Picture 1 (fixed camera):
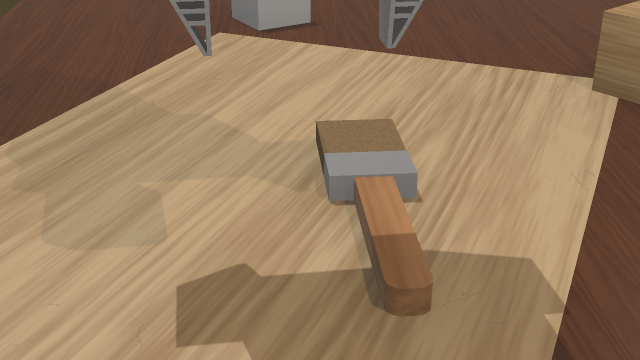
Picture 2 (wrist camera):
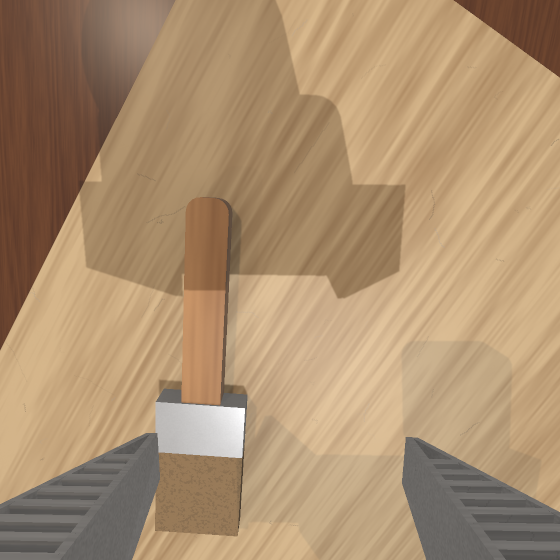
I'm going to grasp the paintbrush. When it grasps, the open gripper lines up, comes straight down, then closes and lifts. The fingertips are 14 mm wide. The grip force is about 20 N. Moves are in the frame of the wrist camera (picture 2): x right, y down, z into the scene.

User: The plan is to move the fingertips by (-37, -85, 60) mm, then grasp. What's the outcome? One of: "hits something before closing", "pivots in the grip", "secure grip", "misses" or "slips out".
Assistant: secure grip

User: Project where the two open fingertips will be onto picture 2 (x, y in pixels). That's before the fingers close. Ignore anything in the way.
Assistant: (115, 196) and (274, 198)

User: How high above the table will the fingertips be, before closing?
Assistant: 6 mm
